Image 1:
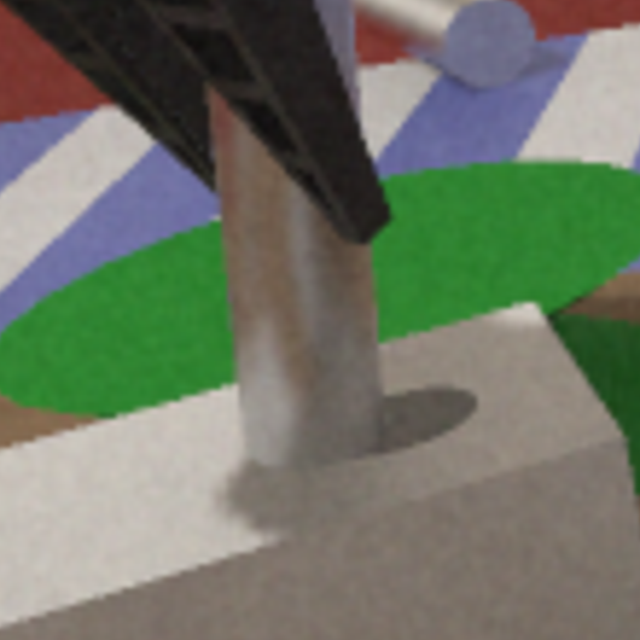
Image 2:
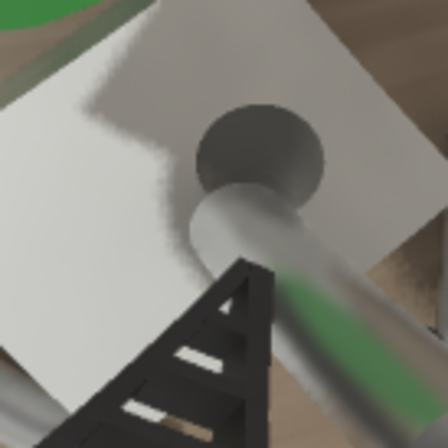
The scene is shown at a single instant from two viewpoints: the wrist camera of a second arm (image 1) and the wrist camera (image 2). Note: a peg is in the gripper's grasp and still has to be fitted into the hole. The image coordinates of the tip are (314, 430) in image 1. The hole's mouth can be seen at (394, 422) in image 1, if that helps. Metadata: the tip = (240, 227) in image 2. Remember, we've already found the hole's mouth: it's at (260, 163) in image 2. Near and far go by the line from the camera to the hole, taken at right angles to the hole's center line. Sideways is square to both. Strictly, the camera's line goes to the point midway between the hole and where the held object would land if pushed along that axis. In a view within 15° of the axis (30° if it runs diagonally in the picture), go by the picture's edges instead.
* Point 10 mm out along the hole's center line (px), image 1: (376, 342)
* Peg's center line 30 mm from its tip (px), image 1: (293, 196)
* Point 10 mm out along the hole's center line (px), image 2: (271, 181)
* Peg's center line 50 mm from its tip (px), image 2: (407, 401)
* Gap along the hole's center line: 3.5 mm
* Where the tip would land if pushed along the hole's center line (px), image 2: (237, 220)
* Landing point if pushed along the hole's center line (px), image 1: (321, 459)
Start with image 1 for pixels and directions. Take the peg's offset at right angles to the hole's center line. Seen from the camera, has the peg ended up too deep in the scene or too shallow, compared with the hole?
Too shallow
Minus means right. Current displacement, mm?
8.4 mm
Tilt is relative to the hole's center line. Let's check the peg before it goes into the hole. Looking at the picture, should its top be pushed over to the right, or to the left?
Left
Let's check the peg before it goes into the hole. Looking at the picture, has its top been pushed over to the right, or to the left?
Right
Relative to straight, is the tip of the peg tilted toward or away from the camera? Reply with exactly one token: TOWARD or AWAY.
AWAY
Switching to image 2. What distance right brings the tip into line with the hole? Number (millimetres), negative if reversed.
7.0
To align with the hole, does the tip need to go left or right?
Right
